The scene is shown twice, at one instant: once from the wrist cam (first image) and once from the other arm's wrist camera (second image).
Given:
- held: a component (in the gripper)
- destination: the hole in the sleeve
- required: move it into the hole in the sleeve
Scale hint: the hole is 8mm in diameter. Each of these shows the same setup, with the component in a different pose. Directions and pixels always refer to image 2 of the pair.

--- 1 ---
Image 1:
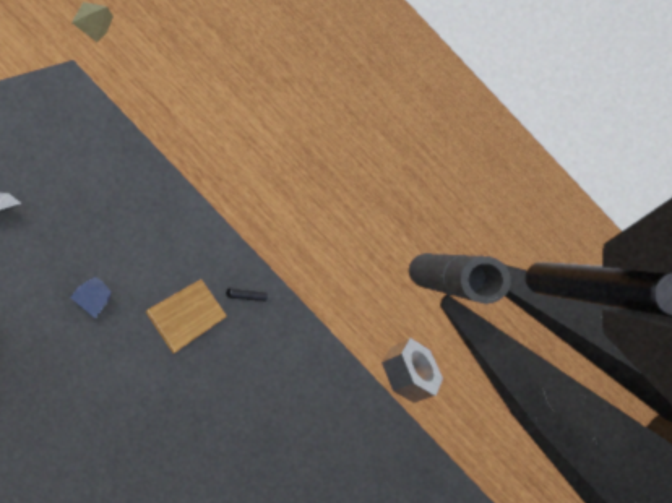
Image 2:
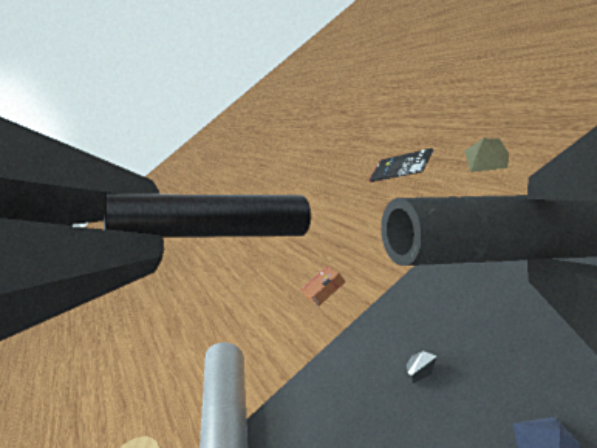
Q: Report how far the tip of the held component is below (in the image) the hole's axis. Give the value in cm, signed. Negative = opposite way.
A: -0.31
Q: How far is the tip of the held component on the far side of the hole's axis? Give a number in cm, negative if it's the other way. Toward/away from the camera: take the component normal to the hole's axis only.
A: -0.18
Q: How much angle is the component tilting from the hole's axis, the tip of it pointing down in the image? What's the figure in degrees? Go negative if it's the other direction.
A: +1
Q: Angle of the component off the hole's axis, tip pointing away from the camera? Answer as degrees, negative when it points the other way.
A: +3
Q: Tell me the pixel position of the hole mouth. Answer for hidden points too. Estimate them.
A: (399, 231)

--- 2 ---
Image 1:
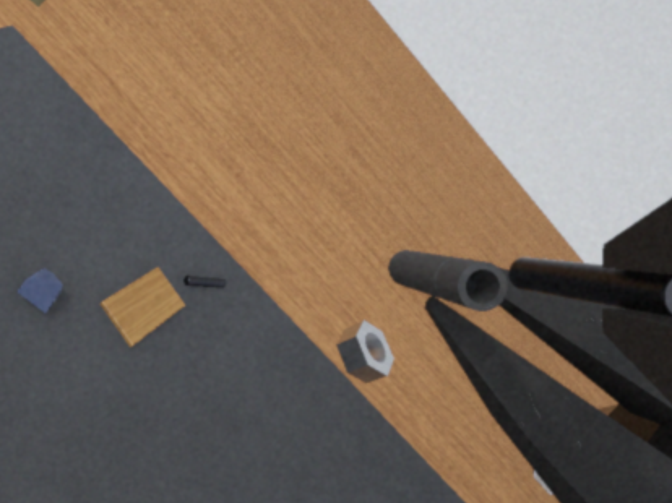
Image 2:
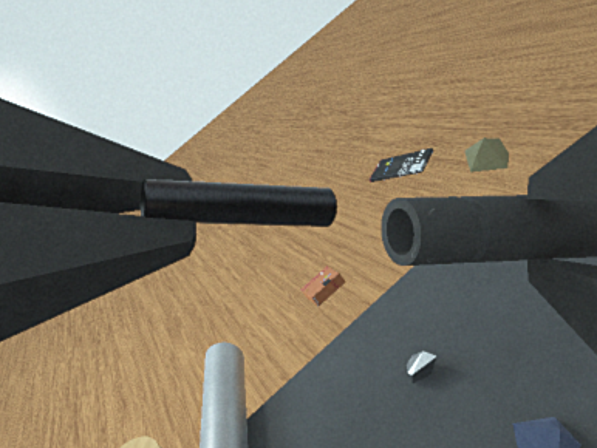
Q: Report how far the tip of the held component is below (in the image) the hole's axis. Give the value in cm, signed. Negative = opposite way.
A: -0.44
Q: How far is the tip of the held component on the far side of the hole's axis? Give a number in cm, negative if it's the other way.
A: +0.12
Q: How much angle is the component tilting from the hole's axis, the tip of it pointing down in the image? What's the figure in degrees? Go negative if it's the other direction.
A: +3
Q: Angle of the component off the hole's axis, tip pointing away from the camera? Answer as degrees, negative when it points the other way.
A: +4
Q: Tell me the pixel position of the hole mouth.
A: (399, 231)
